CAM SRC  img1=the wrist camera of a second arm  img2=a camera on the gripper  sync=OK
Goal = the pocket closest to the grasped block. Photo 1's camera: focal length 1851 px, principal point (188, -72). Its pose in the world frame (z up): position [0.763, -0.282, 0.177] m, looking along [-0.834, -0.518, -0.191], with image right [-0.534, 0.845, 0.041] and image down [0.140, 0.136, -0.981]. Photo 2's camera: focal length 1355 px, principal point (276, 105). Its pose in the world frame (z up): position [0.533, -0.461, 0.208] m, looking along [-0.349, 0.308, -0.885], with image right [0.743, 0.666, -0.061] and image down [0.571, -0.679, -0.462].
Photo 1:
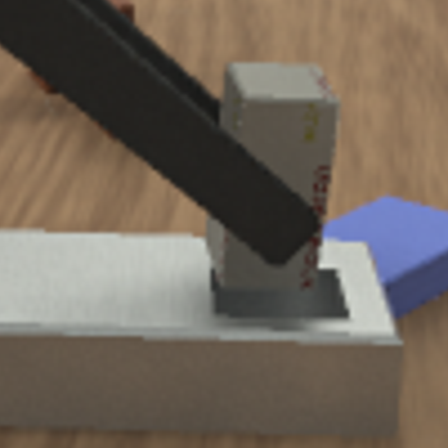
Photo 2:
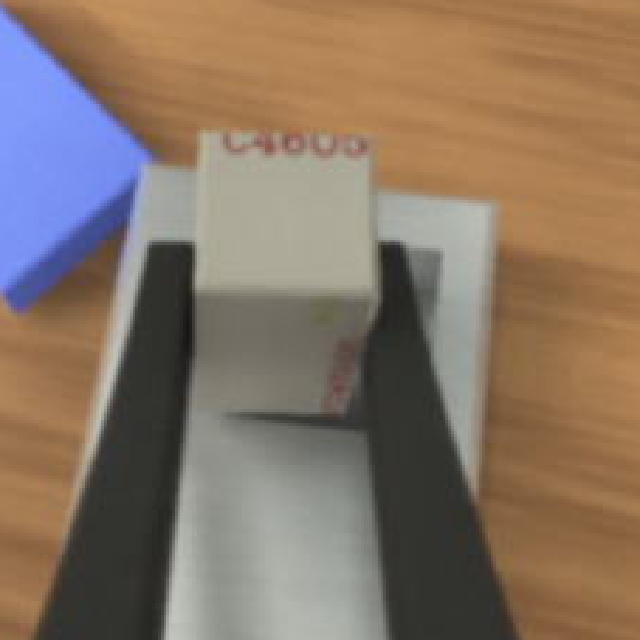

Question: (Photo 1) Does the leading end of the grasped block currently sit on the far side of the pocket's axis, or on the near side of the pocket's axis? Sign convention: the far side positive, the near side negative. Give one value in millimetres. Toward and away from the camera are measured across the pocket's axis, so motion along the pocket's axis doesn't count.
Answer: 7.1
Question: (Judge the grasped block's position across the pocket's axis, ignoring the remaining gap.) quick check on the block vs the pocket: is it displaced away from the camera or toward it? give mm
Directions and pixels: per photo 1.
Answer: away from the camera, 7.1 mm
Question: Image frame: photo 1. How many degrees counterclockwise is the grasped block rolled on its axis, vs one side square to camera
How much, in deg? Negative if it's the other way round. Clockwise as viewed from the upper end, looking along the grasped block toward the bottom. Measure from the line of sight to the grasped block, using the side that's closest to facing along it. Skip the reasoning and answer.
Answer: 15
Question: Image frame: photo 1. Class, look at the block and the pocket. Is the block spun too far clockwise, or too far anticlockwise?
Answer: anticlockwise
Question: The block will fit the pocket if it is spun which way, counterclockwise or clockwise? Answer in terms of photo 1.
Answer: clockwise
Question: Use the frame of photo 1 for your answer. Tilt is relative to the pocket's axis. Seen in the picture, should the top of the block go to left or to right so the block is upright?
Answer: left
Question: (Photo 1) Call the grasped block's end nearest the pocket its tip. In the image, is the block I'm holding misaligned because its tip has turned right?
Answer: No
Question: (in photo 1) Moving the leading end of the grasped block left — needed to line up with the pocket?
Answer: no
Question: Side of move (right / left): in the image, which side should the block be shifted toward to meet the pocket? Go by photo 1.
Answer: Right
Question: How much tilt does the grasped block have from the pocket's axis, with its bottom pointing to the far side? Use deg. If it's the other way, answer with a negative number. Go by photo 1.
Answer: 6
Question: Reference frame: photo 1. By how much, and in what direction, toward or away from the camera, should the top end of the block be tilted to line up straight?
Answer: 6° away from the camera
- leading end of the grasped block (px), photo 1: (258, 267)
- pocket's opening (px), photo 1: (277, 292)
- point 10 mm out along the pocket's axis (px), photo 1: (280, 236)
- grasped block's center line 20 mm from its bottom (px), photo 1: (272, 163)
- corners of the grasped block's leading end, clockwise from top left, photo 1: (208, 246), (291, 248), (310, 290), (222, 288)
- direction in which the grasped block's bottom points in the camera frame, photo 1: [-0.11, 0.95, 0.29]
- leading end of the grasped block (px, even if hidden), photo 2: (269, 344)
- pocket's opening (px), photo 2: (336, 330)
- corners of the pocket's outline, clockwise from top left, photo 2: (254, 229), (442, 250), (424, 440), (223, 414)
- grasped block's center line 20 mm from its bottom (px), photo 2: (278, 275)
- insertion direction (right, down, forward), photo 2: [0.06, 0.46, 0.88]
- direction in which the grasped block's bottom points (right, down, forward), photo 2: [-0.05, 0.51, 0.86]
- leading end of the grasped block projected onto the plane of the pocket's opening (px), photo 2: (269, 347)
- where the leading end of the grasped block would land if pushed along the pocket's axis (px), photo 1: (257, 275)
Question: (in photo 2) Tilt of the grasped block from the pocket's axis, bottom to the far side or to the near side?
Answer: near side
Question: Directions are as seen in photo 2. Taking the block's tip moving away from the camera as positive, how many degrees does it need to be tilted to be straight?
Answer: 2°
